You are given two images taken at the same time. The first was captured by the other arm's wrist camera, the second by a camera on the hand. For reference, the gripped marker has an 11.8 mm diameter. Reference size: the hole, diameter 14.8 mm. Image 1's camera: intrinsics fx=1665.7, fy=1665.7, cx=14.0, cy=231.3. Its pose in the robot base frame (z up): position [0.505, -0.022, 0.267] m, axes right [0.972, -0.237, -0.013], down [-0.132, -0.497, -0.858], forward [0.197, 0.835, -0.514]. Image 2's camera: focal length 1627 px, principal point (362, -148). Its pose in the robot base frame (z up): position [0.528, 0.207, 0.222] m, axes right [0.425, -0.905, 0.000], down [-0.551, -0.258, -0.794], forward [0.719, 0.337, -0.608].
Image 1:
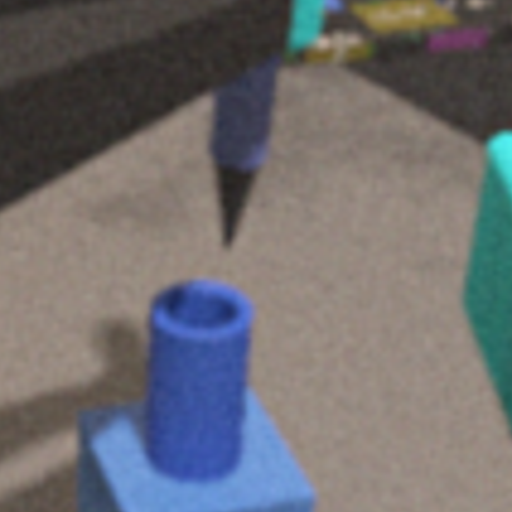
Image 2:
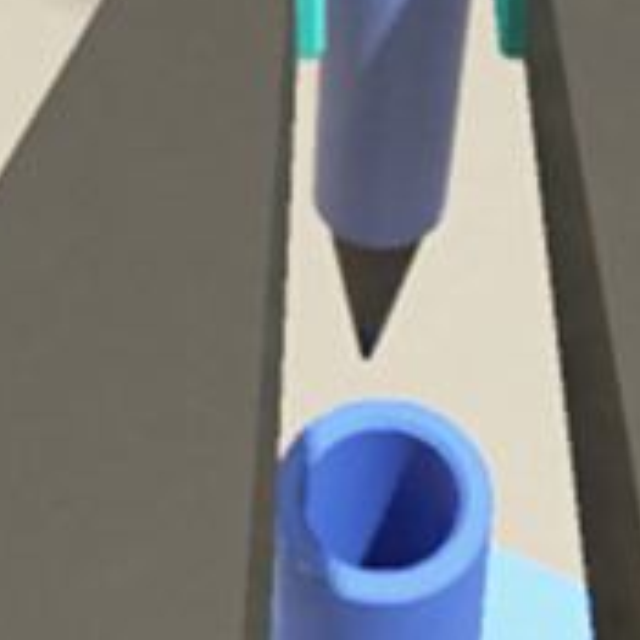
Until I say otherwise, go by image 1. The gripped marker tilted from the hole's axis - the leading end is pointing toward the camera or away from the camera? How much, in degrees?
Away, 2°
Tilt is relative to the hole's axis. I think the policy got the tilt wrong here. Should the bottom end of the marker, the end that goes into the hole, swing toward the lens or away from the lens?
toward
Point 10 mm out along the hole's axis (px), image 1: (203, 265)
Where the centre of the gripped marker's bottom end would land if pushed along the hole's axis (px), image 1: (224, 290)
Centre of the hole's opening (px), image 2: (382, 493)
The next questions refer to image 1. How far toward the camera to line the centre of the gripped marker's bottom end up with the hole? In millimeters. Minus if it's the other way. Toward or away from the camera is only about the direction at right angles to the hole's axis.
7
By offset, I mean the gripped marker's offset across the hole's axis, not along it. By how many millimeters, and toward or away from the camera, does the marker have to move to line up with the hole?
7 mm toward the camera.
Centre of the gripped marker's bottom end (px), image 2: (366, 355)
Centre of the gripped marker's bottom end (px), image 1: (227, 250)
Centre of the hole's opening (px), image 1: (200, 307)
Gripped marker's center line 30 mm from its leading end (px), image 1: (241, 120)
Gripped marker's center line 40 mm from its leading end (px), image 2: (391, 48)
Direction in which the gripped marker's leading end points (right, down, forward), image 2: [-0.05, 0.79, 0.60]
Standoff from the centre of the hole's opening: 10 mm
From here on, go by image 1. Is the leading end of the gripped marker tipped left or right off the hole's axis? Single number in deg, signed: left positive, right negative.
2
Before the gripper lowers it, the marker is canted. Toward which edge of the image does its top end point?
Right
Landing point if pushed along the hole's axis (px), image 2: (365, 415)
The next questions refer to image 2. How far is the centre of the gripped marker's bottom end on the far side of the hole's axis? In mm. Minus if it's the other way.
8
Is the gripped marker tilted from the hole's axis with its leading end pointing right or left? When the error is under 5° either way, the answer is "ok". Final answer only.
ok
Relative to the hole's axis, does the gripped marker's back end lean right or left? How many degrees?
Right, 3°
